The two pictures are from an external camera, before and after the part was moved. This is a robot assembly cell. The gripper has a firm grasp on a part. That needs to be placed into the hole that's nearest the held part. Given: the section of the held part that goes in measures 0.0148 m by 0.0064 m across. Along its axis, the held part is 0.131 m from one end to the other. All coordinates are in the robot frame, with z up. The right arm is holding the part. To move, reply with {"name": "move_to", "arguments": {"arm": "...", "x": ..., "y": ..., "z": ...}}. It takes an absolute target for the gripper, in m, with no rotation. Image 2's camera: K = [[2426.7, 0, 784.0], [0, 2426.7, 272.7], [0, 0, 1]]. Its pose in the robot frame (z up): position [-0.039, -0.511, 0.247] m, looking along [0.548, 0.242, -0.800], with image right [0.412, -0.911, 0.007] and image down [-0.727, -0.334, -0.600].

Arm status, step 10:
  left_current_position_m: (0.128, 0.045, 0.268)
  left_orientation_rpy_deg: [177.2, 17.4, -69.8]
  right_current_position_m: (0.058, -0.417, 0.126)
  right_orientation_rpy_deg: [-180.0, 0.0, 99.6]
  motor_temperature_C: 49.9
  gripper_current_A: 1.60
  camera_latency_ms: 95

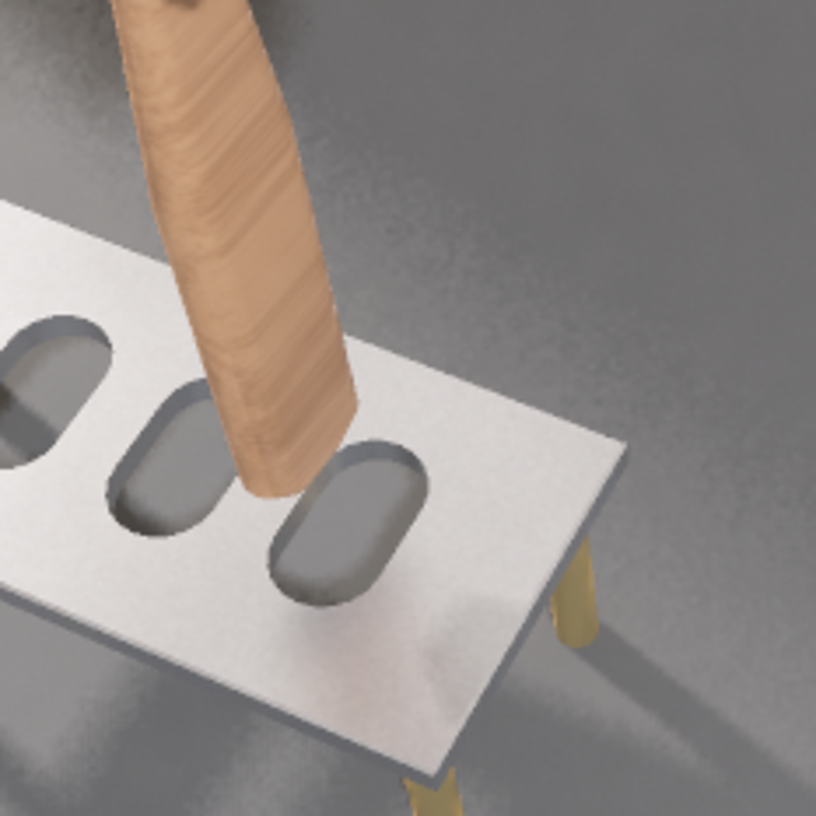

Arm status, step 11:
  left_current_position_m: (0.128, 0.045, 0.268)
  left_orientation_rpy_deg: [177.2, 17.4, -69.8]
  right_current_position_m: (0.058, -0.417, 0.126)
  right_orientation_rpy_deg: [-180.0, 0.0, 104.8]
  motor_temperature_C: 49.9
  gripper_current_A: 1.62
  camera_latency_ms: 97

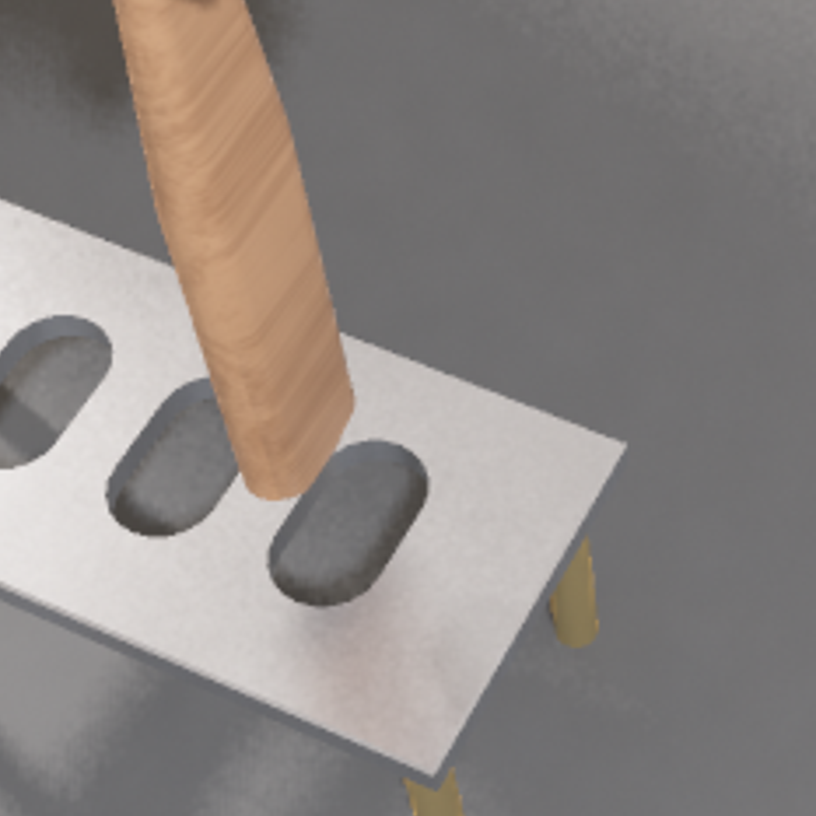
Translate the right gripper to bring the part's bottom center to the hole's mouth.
{"name": "move_to", "arguments": {"arm": "right", "x": 0.059, "y": -0.419, "z": 0.115}}

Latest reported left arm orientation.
[177.2, 17.4, -69.8]

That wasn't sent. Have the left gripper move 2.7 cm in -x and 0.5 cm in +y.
{"name": "move_to", "arguments": {"arm": "left", "x": 0.101, "y": 0.050, "z": 0.268}}
